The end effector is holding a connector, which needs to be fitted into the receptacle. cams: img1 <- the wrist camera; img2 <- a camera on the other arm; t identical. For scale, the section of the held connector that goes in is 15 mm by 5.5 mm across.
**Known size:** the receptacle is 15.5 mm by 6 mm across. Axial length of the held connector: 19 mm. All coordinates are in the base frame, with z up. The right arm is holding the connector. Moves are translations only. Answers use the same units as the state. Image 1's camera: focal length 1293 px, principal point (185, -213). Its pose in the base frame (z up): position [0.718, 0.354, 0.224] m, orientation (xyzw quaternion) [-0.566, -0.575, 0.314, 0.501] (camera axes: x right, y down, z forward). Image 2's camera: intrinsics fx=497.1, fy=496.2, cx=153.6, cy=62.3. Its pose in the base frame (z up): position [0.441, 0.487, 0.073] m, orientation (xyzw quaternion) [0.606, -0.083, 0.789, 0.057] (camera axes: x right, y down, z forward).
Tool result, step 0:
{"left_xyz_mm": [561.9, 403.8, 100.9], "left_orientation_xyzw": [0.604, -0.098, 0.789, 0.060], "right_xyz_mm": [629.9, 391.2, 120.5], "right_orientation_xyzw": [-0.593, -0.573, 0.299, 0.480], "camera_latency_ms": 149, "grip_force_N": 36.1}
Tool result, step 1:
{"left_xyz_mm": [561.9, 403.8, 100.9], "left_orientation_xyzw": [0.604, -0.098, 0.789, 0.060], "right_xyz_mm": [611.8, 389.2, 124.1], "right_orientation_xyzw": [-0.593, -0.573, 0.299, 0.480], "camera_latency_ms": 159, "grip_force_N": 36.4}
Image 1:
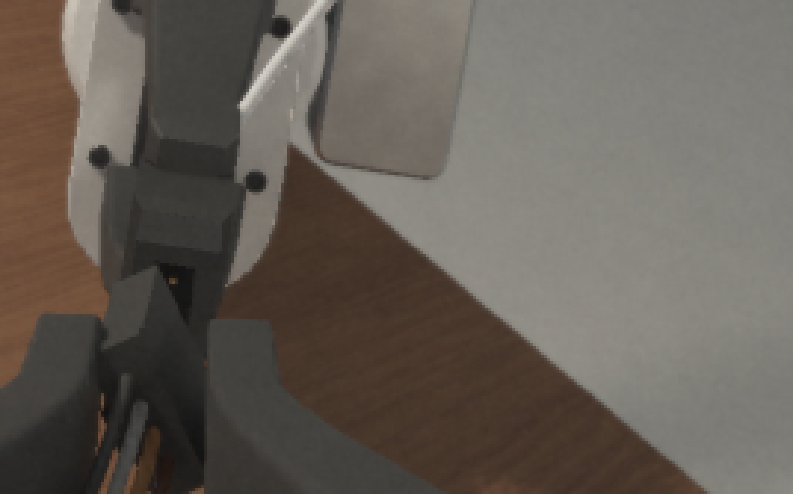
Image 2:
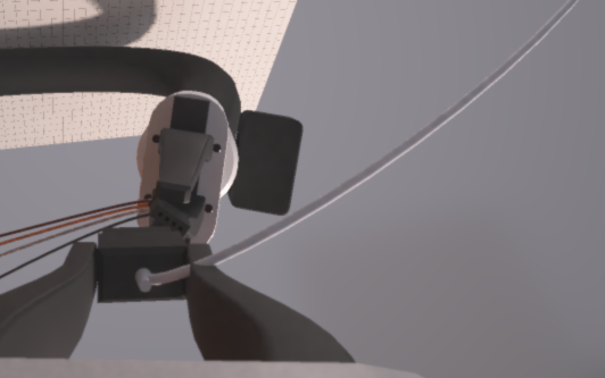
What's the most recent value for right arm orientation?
[-0.593, -0.573, 0.299, 0.480]
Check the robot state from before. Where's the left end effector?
[561.9, 403.8, 100.9]
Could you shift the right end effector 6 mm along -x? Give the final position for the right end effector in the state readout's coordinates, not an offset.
[605.8, 389.2, 124.1]
